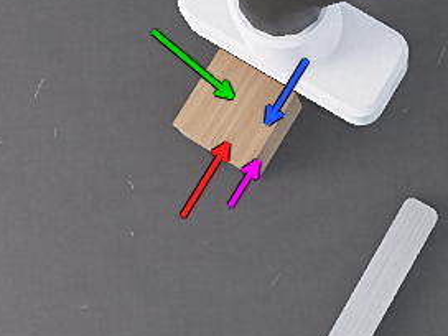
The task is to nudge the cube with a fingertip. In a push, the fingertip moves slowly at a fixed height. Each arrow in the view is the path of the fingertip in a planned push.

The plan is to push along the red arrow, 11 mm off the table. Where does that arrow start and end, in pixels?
From (183, 215) to (226, 145)

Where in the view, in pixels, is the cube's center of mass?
(239, 115)

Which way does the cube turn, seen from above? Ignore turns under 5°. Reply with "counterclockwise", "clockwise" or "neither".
neither
